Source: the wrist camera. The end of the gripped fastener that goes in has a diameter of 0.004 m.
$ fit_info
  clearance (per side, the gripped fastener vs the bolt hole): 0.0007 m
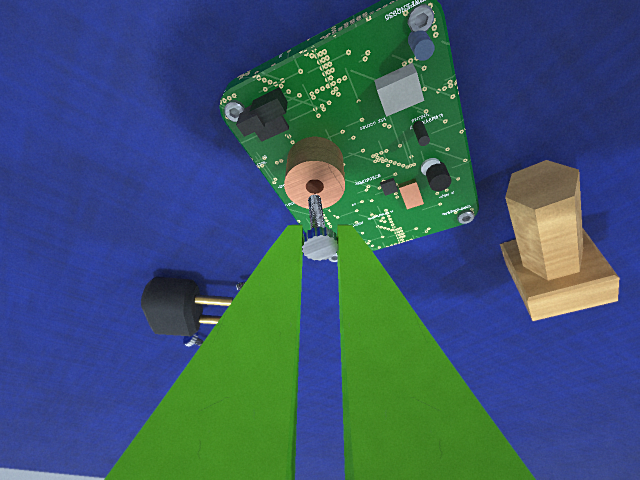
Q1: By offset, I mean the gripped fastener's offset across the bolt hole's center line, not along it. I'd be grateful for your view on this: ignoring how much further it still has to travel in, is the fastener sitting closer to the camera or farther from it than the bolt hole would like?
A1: farther
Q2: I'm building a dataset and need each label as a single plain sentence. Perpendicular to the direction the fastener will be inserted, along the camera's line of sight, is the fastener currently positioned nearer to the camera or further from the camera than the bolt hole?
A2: It is positioned further from the camera.
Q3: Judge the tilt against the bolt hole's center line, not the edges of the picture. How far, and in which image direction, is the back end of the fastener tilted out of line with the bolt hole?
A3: 5.2° to the right
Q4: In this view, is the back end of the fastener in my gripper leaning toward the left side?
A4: No
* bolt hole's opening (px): [314, 186]
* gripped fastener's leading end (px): [314, 199]
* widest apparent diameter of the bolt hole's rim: 18 px
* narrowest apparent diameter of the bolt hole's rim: 14 px
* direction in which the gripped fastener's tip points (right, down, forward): [-0.09, -0.72, 0.69]
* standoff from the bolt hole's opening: 3.1 mm
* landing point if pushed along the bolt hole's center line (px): [314, 192]
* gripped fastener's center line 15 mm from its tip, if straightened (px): [313, 235]
